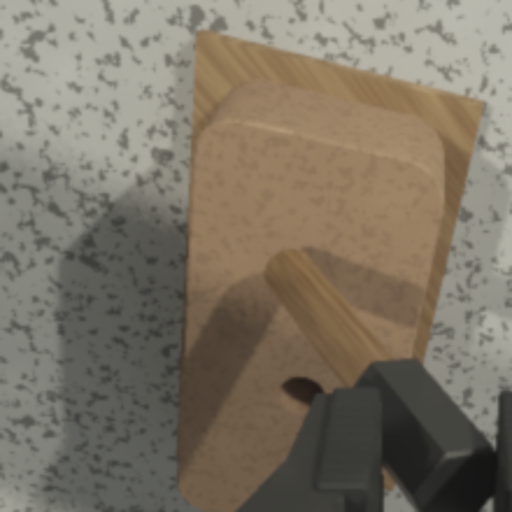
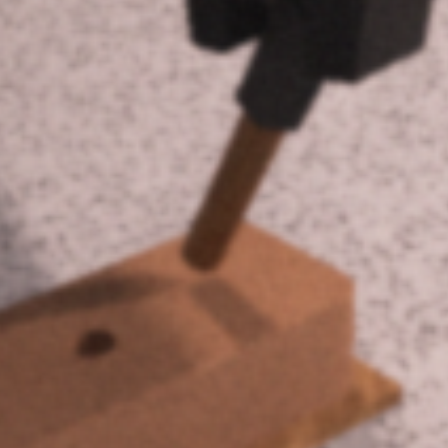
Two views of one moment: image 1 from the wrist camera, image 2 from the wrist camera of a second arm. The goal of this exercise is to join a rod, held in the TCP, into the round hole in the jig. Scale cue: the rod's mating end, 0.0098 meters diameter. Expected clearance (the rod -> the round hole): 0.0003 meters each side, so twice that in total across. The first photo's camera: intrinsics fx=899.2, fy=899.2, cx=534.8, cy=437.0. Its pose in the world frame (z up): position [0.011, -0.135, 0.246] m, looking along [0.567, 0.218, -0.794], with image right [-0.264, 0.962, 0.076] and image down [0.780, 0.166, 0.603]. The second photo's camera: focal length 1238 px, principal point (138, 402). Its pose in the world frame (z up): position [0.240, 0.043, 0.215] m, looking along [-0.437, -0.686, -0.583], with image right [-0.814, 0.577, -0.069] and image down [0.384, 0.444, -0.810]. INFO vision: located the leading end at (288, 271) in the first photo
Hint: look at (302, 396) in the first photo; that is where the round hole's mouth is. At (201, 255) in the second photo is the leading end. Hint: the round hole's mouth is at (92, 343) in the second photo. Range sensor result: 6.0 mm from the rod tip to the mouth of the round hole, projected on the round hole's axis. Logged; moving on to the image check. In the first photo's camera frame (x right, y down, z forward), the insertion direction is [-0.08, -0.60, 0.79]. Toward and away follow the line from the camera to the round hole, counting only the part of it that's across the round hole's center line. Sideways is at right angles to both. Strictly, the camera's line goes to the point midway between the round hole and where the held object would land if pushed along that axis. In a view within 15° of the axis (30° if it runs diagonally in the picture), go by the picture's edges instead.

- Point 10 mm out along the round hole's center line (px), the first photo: (296, 422)
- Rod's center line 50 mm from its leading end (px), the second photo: (281, 86)

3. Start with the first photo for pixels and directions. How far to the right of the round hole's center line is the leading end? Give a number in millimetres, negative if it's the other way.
-8.9

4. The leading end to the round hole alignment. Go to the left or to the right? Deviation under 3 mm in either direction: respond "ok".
Right

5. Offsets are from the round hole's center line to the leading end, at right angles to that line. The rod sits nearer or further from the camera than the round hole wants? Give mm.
Nearer, 32.3 mm.
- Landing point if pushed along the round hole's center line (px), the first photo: (292, 258)
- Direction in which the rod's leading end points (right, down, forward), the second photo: [-0.25, 0.53, 0.81]
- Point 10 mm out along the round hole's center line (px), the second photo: (87, 302)
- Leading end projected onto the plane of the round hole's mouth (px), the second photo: (202, 278)

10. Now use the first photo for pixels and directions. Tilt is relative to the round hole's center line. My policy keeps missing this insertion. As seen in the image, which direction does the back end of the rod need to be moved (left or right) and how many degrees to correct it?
Left, 27 degrees

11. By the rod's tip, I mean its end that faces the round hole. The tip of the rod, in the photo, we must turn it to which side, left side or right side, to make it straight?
right
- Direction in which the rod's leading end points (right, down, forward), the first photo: [-0.53, -0.56, 0.63]
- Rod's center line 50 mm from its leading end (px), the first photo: (399, 411)
